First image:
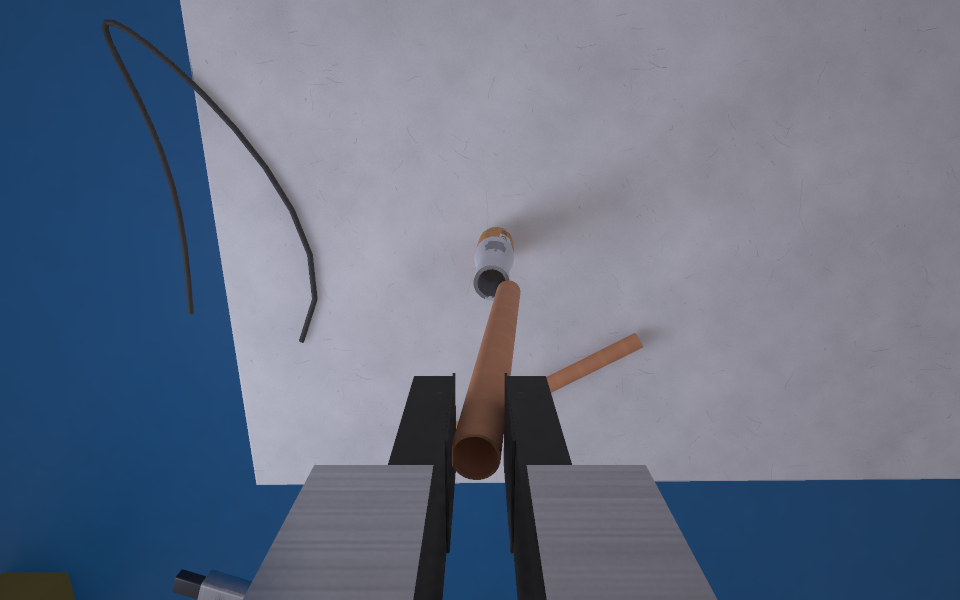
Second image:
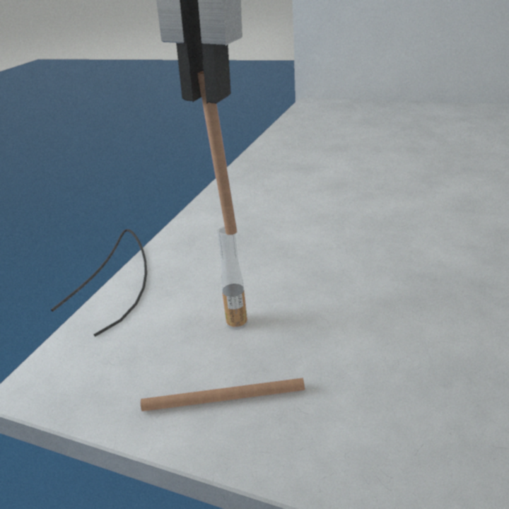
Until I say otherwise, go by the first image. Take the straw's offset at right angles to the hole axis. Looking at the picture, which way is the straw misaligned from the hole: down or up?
Down

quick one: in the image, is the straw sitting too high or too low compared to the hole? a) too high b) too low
b

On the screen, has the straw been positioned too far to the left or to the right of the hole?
It has been positioned too far to the right.

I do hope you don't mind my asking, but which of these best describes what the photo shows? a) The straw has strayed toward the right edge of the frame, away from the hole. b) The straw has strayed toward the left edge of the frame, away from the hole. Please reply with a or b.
a

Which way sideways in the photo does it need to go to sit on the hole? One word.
left

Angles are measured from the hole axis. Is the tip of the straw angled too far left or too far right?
Too far right

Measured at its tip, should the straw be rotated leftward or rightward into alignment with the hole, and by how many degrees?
Leftward, 3°
